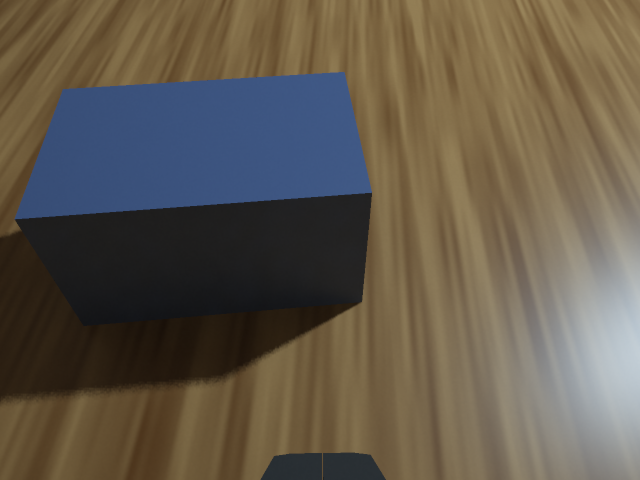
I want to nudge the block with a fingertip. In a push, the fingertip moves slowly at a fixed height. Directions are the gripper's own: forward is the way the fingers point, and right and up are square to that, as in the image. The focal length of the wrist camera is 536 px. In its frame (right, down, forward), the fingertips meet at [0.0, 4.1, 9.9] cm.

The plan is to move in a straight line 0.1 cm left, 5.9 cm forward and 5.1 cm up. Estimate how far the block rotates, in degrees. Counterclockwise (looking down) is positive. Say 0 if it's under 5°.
35
